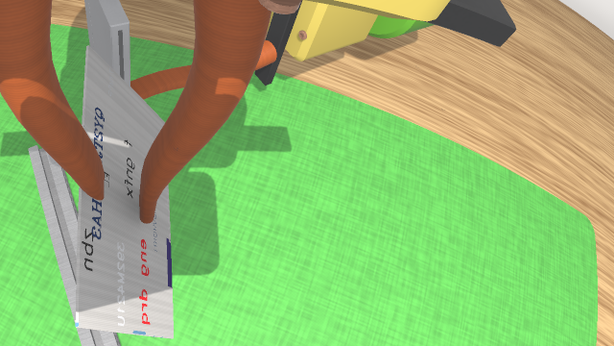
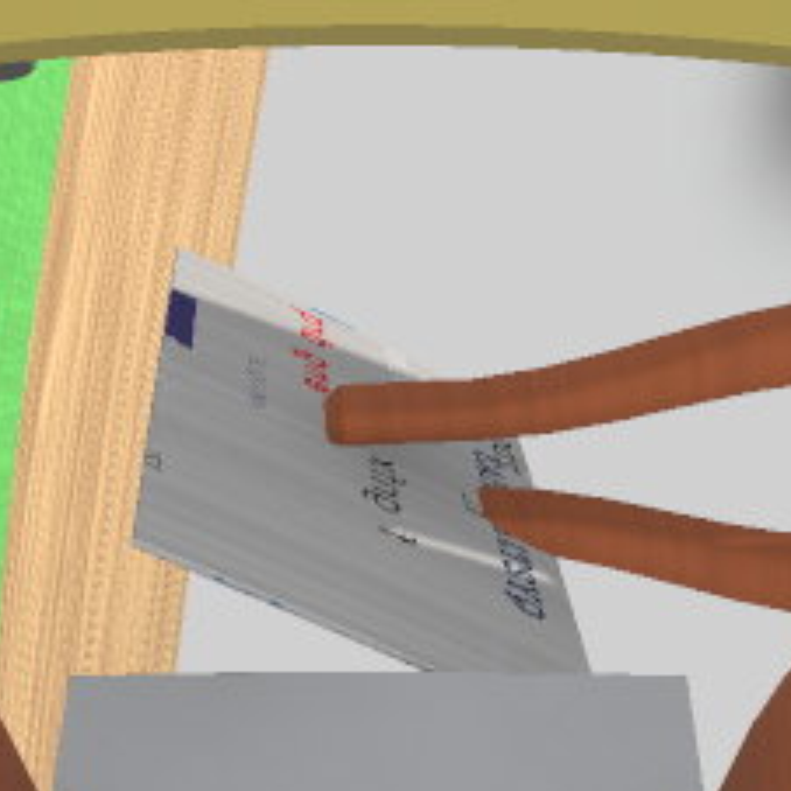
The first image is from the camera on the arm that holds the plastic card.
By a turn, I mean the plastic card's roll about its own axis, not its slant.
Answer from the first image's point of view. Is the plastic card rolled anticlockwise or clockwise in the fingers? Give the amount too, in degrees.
31 degrees anticlockwise

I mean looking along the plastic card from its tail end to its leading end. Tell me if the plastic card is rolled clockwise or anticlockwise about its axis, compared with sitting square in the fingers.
anticlockwise

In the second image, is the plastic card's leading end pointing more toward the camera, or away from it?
toward

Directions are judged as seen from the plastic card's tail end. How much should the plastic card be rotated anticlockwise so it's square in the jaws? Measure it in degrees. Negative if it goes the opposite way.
-31
